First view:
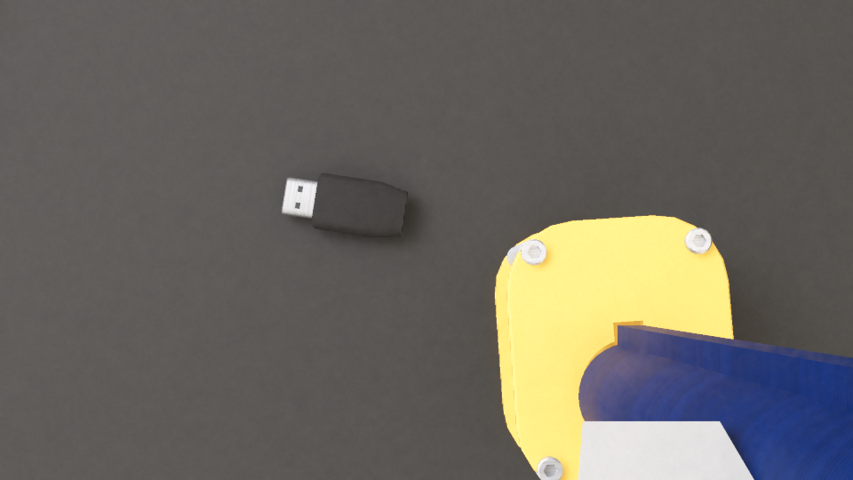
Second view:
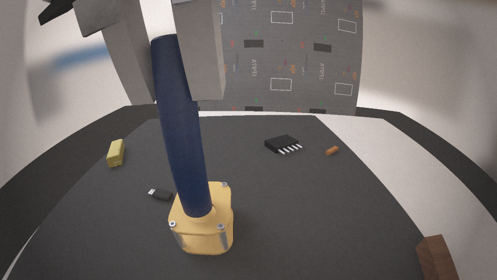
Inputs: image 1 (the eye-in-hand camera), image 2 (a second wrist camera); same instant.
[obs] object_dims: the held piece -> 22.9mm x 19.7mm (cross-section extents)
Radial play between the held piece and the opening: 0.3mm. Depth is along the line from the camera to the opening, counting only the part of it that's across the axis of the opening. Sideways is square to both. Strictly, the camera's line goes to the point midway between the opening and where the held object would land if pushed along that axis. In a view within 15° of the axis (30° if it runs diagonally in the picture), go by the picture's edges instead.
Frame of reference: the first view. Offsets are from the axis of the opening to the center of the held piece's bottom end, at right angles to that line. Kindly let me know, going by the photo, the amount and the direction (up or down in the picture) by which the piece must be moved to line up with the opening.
Up, 0.9 mm
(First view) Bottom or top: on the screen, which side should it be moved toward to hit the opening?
top
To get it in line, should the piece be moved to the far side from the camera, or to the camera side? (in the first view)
To the far side from the camera, 1.2 mm.
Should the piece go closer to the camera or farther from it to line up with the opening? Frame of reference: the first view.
Farther
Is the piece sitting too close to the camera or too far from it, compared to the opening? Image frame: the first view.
Too close
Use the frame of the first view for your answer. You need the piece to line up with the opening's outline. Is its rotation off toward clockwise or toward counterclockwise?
It's off toward clockwise.
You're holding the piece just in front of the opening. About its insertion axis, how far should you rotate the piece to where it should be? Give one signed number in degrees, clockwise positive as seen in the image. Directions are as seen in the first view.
-4°
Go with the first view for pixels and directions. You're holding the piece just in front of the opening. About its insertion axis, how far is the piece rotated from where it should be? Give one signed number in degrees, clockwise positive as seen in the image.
+4°
